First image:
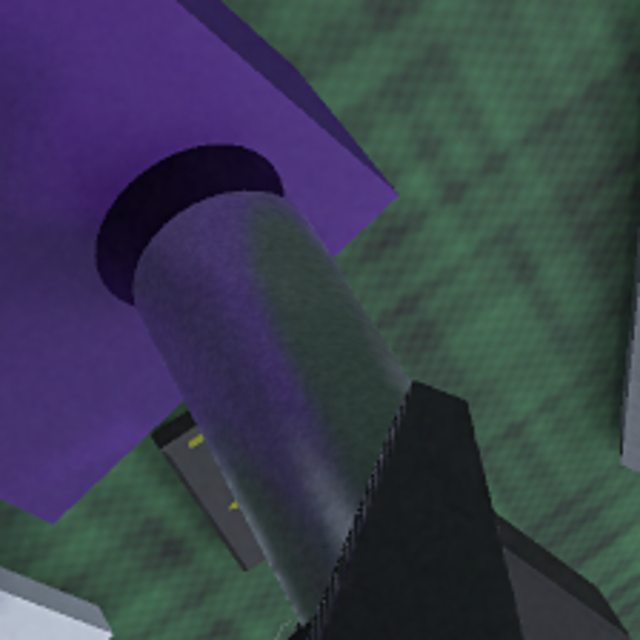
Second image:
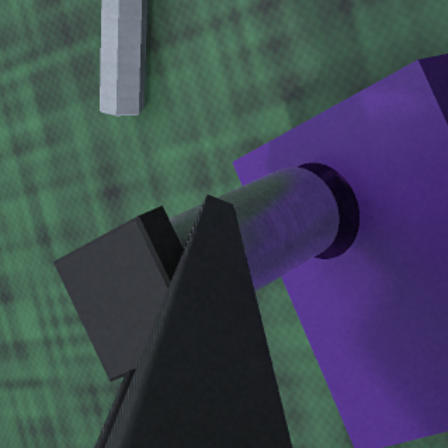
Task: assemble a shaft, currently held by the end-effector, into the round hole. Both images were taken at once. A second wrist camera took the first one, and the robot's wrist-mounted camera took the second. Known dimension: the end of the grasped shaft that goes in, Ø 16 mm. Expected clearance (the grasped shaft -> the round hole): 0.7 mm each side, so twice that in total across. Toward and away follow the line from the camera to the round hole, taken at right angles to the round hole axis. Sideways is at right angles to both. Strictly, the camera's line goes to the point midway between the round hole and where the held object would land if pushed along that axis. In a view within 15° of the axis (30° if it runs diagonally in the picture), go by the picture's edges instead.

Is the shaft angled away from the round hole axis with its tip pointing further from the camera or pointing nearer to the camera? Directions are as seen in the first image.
Further

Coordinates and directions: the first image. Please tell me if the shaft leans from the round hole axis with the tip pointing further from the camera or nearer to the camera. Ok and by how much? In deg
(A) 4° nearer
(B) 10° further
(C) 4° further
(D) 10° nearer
C

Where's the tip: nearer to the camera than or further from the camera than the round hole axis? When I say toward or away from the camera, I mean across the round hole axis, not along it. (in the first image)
Further

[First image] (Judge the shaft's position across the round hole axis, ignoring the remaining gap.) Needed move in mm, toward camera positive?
1.1 mm
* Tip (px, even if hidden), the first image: (217, 255)
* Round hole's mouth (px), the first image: (191, 229)
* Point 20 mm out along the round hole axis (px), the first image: (298, 380)
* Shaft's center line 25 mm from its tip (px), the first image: (331, 452)
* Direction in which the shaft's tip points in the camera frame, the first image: [-0.42, -0.63, 0.65]
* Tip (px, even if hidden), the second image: (304, 209)
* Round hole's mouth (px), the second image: (317, 211)
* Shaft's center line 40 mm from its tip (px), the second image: (162, 282)
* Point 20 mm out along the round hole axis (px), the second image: (248, 237)
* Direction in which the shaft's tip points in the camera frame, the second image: [0.57, -0.24, 0.79]
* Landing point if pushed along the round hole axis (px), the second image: (314, 205)
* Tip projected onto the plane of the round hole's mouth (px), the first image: (201, 233)
